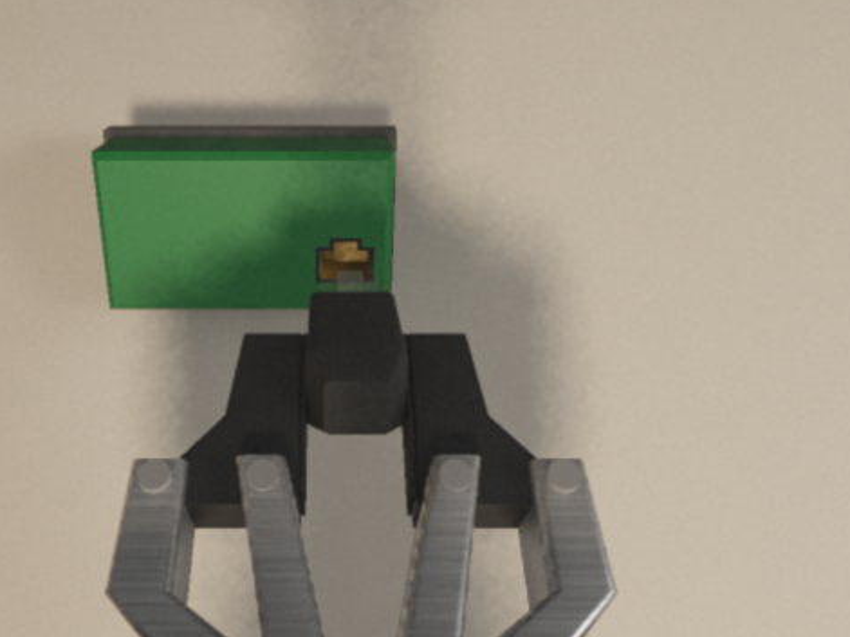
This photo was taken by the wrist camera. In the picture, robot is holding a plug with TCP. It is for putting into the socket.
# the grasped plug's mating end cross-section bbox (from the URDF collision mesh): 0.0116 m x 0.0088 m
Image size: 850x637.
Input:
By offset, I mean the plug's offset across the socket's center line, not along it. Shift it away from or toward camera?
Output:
Away

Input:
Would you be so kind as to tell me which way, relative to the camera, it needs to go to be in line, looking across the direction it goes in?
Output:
Away from the camera
